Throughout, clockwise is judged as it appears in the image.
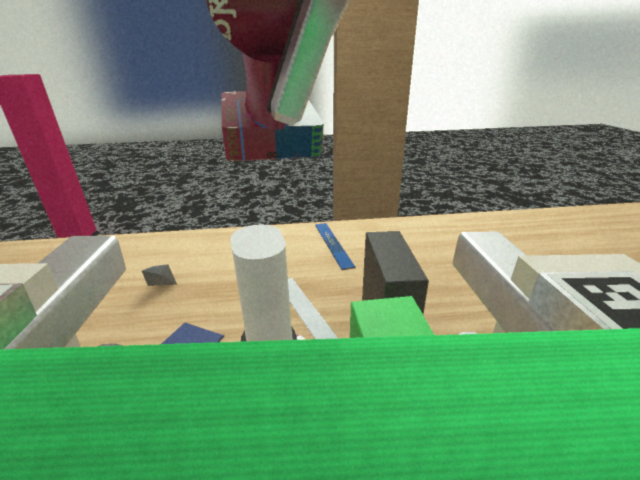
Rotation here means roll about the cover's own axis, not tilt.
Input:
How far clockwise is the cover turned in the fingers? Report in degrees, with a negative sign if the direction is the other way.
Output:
3.5

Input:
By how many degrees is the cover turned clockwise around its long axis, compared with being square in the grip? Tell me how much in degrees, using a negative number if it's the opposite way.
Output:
3.5

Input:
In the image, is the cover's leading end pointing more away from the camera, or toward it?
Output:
Away
